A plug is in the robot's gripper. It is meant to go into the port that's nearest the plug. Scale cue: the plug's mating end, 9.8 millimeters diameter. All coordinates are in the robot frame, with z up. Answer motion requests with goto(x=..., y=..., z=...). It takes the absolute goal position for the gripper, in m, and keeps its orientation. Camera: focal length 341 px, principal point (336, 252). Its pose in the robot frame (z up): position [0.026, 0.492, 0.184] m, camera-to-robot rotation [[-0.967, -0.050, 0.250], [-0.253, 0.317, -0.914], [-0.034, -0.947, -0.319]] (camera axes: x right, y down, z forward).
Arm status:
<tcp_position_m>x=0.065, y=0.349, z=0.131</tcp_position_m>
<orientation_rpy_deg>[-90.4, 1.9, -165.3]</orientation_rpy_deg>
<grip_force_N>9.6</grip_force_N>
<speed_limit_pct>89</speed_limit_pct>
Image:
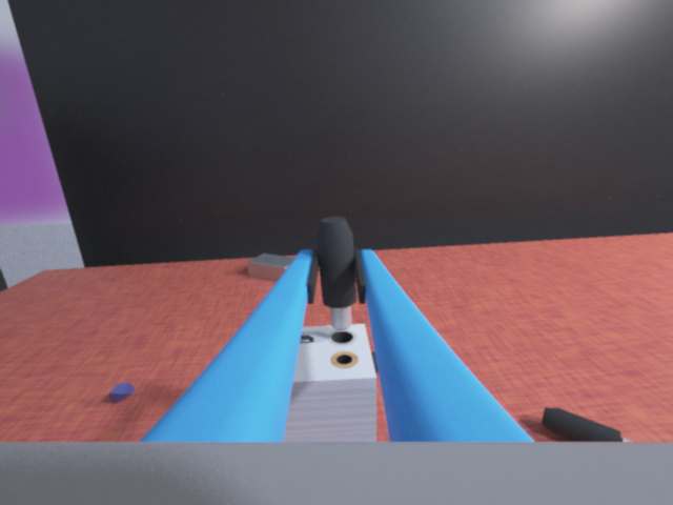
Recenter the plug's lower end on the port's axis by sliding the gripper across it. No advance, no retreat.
goto(x=0.065, y=0.350, z=0.131)
